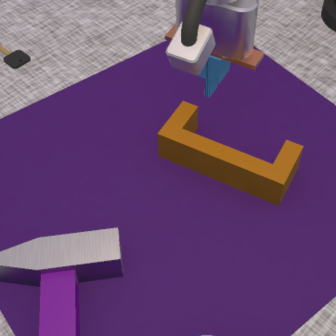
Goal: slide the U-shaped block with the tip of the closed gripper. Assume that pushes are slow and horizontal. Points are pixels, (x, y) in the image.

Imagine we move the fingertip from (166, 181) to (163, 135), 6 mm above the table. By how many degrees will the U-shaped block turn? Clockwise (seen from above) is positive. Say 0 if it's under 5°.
18
